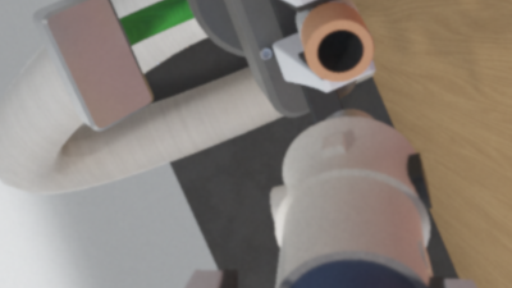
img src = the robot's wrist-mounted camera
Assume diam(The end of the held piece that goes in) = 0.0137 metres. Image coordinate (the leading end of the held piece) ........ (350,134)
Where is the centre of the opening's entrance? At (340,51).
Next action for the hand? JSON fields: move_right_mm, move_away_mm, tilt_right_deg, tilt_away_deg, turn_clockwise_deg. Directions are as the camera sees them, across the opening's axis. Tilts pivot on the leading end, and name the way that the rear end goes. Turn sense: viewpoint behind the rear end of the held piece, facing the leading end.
{"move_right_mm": 5.0, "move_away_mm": 3.4, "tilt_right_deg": 11, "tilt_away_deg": -1, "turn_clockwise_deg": 0}
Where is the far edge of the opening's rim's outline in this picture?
(347,71)
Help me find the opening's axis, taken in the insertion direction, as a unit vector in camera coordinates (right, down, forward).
[-0.12, -0.36, 0.93]
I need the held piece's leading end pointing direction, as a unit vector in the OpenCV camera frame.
[0.05, -0.43, 0.90]
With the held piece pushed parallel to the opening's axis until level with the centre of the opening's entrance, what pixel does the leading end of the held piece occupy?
(320,47)
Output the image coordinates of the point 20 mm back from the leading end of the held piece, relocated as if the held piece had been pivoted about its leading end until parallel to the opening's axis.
(369,189)
